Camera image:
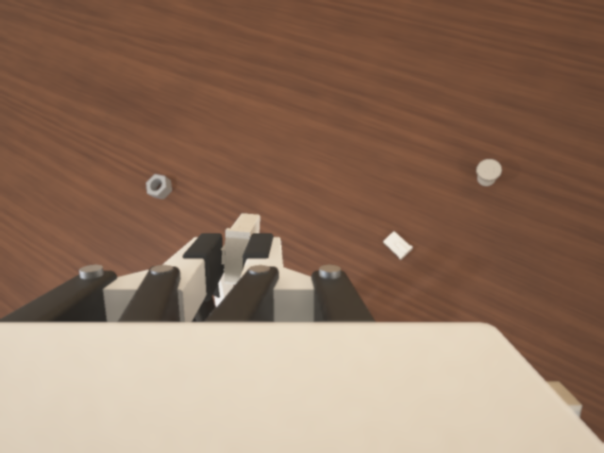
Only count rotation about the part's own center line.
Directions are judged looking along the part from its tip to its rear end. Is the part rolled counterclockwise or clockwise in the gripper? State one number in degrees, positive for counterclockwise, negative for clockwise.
4.5
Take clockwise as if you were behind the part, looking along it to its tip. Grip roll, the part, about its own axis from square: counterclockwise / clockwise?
clockwise
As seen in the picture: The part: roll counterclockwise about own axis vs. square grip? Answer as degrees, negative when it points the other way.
-4.5
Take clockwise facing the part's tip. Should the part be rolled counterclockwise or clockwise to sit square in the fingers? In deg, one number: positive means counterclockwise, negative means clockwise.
-4.5
